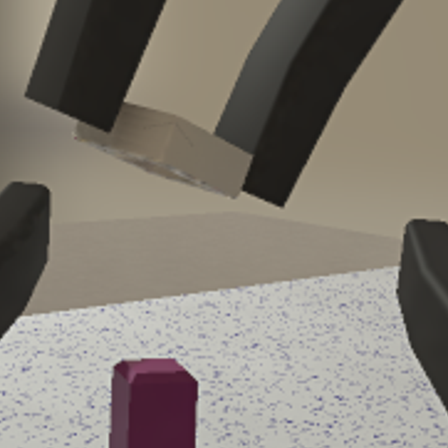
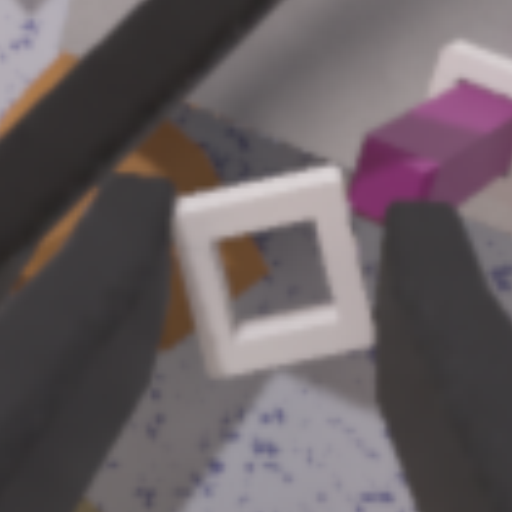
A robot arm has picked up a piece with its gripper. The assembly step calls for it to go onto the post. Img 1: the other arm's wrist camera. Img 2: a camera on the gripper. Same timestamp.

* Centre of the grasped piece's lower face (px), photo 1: (154, 168)
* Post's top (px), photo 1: (155, 365)
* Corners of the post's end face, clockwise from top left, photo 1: (122, 359), (172, 357), (188, 370), (136, 373)
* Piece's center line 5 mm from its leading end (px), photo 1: (167, 134)
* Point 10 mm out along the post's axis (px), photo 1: (158, 292)
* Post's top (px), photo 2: (386, 189)
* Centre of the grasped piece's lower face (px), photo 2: (275, 261)
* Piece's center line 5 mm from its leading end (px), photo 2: (273, 276)
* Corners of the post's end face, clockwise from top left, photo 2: (367, 148), (424, 171), (406, 229), (349, 206)
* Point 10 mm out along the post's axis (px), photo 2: (358, 207)
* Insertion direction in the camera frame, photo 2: [0.37, -0.12, 0.92]
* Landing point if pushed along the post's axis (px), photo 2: (362, 206)
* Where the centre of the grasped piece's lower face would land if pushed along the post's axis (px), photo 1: (145, 371)
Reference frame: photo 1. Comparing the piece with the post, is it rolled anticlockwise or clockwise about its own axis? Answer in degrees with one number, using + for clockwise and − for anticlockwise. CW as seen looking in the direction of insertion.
-30
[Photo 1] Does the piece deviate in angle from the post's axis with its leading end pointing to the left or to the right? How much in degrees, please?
Left, 18°
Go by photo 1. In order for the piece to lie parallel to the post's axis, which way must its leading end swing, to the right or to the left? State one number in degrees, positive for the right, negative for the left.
18
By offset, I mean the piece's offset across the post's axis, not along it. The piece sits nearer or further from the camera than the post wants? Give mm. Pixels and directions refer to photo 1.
Nearer, 4 mm.
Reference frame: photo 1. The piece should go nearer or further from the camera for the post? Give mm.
Further, 4 mm.
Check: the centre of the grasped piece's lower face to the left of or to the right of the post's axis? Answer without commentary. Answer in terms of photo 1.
Left
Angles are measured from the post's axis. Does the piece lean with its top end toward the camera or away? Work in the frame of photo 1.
away
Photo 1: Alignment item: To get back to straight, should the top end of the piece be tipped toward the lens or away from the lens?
The top end should be tipped 9° toward the lens.
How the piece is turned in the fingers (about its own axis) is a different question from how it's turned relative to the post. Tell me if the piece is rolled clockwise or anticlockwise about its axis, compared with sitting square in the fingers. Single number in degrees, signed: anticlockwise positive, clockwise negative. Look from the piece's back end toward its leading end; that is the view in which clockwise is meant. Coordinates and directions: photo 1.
18
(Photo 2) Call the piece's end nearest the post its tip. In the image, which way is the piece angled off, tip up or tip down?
Tip up
